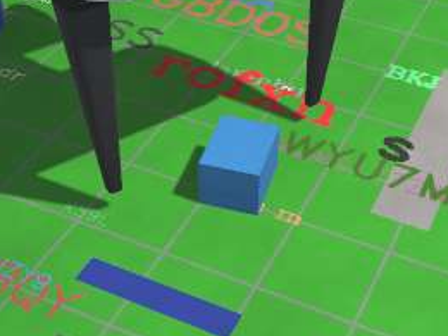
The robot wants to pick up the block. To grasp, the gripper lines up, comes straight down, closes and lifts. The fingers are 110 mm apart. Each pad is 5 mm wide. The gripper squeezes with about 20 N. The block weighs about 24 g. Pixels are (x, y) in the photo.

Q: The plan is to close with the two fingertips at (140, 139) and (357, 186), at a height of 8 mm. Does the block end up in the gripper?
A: Yes.
